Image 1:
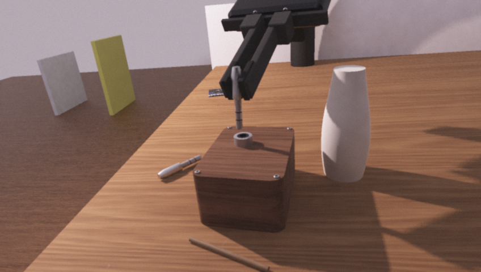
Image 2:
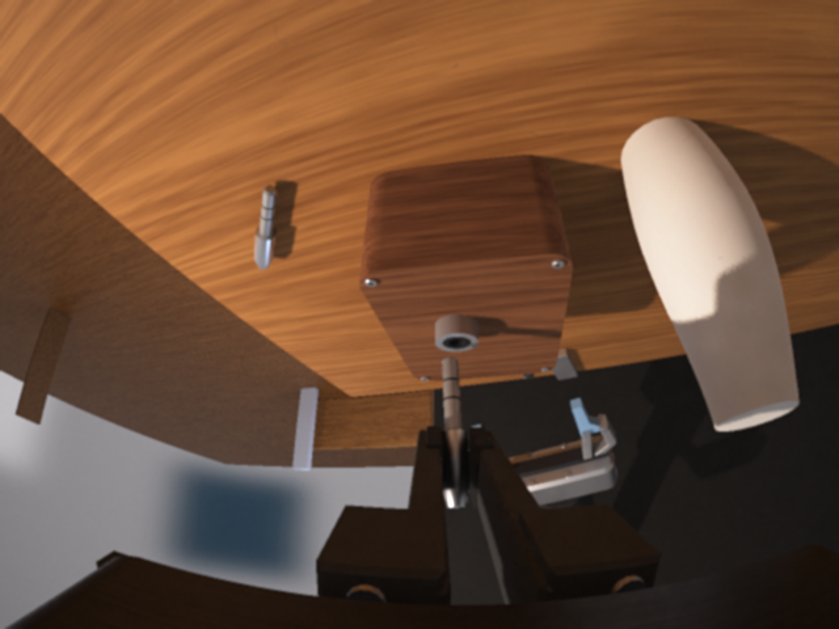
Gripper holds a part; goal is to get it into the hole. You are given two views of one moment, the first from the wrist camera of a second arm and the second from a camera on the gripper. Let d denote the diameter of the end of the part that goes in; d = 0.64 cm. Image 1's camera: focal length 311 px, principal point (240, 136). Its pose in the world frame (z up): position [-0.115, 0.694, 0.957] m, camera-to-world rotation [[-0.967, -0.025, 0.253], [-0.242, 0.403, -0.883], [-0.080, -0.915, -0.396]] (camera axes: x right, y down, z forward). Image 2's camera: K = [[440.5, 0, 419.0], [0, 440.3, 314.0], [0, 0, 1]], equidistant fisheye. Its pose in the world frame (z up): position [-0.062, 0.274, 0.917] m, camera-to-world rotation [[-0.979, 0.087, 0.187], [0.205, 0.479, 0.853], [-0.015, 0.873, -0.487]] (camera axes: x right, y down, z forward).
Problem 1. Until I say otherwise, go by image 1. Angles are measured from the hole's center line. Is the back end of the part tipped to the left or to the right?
right
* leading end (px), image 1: (239, 128)
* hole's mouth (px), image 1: (242, 135)
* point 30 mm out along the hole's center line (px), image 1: (240, 105)
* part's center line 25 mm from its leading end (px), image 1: (238, 103)
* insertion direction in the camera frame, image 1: [0.08, 0.91, 0.40]
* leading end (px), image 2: (449, 359)
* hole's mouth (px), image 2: (456, 342)
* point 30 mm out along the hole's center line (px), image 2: (458, 414)
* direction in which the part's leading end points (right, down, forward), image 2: [-0.02, -0.87, 0.49]
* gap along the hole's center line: 7 mm
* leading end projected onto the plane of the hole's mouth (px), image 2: (449, 343)
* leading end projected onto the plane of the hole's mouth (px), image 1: (240, 135)
